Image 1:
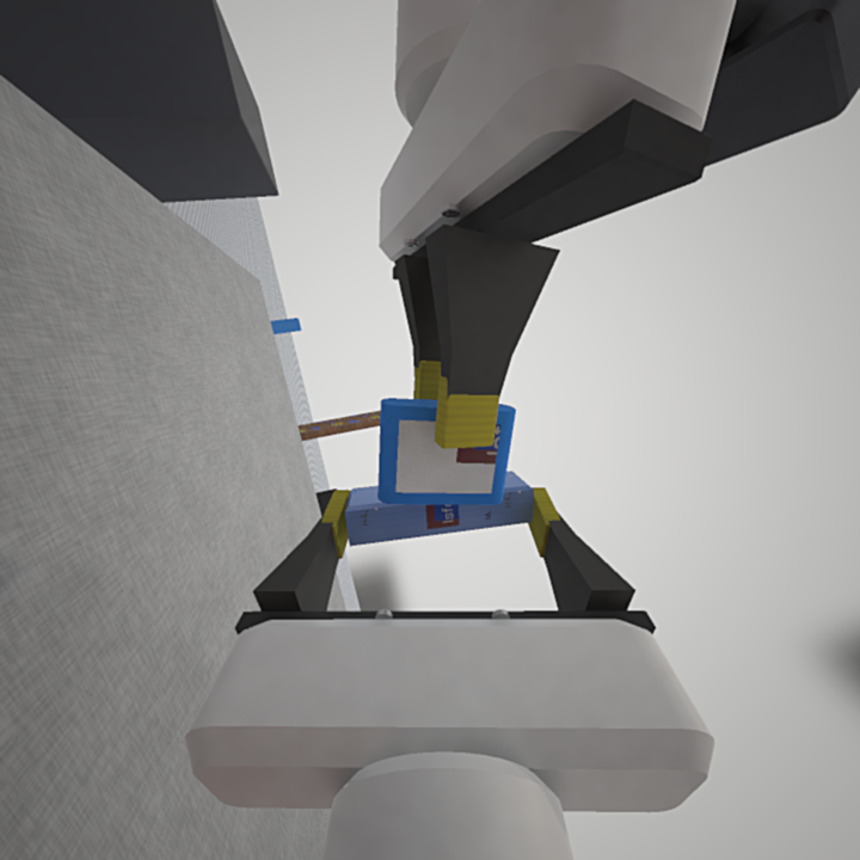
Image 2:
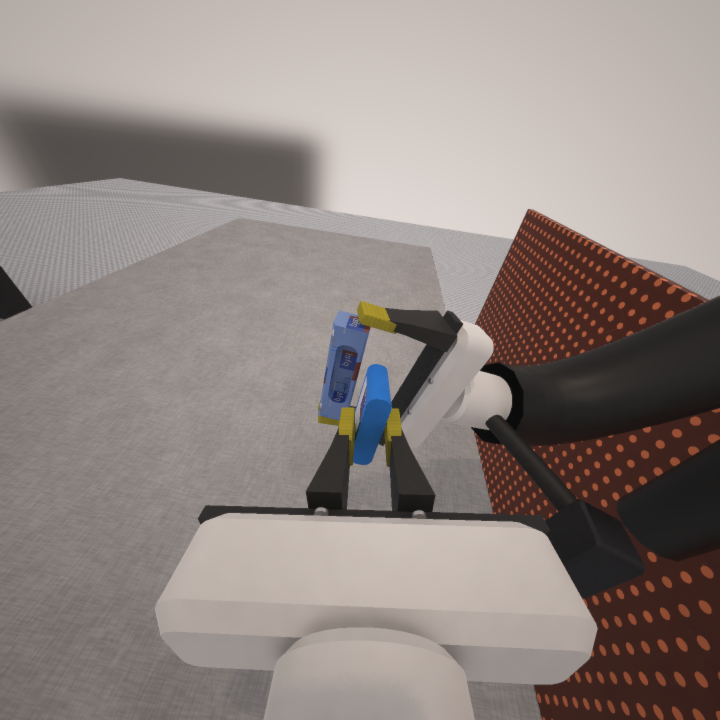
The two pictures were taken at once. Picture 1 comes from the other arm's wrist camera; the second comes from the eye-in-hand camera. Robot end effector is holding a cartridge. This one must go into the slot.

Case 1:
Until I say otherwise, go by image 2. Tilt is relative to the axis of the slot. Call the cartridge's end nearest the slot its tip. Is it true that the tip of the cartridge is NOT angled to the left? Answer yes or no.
no
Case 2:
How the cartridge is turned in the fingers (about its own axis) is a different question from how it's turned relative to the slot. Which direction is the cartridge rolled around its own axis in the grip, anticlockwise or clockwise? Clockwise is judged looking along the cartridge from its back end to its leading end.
Clockwise
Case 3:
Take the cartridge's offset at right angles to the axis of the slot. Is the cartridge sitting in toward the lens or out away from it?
out
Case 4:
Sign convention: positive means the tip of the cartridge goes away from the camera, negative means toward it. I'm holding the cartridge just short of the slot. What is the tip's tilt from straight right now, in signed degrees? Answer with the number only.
7
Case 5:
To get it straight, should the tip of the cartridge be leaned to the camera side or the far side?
Lean it 7° to the camera side.
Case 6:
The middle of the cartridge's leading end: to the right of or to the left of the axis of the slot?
Right
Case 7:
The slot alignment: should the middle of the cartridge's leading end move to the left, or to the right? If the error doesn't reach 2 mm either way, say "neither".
Left
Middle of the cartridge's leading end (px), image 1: [440, 496]
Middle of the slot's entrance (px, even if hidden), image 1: [445, 486]
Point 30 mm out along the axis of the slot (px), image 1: [441, 424]
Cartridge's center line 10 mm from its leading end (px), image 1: [442, 473]
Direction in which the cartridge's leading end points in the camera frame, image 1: [-0.07, 0.96, 0.28]
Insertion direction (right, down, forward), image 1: [0.06, 0.97, 0.23]
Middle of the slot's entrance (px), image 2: [341, 376]
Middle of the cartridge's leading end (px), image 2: [369, 395]
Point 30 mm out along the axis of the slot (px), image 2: [332, 407]
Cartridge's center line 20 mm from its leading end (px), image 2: [369, 414]
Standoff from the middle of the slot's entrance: 6 mm
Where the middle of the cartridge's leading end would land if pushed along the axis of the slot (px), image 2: [370, 389]
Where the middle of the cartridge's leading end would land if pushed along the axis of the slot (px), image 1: [441, 509]
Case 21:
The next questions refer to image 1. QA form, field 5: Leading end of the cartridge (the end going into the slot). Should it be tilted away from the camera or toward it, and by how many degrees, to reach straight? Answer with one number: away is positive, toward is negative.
-3°
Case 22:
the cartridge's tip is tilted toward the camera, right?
no
